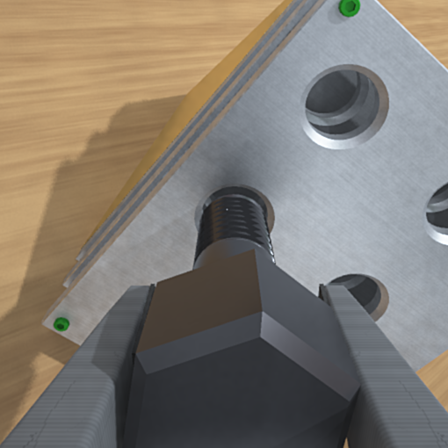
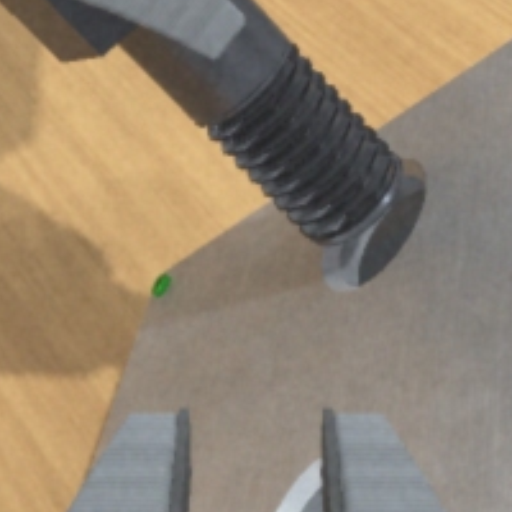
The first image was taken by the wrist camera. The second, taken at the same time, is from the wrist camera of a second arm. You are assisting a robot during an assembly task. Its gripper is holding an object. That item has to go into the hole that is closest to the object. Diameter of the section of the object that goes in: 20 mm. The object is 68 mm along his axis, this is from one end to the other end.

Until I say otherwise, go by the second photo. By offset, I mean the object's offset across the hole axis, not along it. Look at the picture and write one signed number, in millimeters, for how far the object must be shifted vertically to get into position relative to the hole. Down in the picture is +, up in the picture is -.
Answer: +1.3 mm
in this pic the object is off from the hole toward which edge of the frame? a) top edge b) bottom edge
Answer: a
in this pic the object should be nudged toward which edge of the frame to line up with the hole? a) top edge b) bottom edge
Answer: b
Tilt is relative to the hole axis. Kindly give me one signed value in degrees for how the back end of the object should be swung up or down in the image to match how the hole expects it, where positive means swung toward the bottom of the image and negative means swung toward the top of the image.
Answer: +10°
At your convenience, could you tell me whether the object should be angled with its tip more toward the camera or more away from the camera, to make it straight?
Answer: Toward
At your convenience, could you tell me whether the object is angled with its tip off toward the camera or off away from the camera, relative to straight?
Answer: Away
